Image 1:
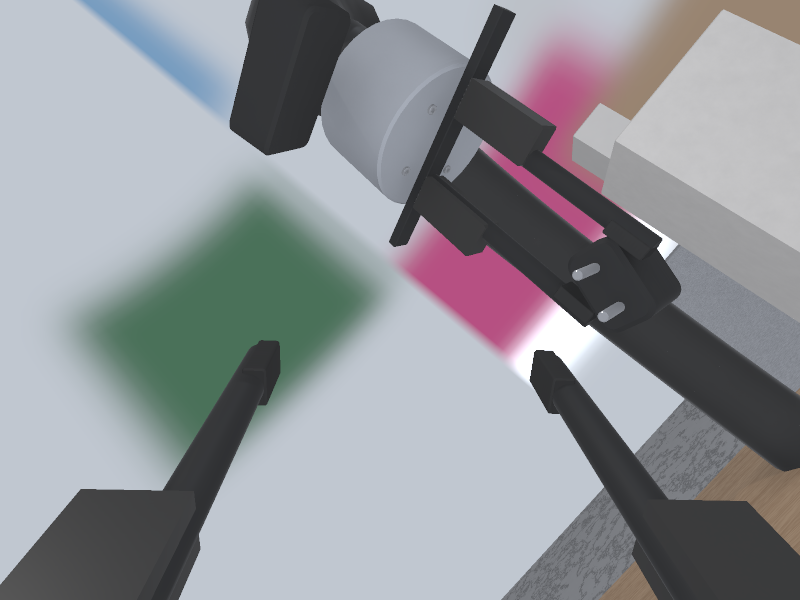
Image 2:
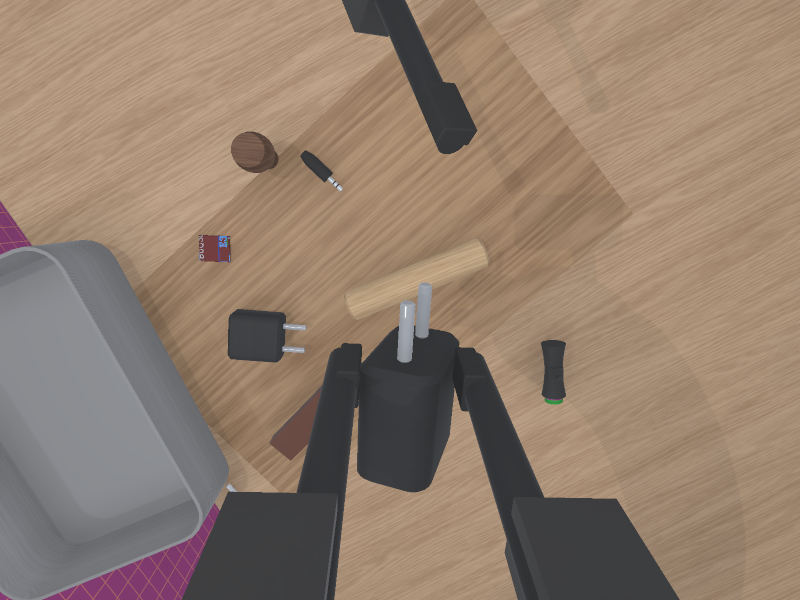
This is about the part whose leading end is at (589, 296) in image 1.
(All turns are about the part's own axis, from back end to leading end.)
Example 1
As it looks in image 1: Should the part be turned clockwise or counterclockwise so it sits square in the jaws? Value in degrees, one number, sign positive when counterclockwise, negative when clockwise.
+20
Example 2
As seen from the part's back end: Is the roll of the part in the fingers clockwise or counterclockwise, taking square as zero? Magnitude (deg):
20° counterclockwise
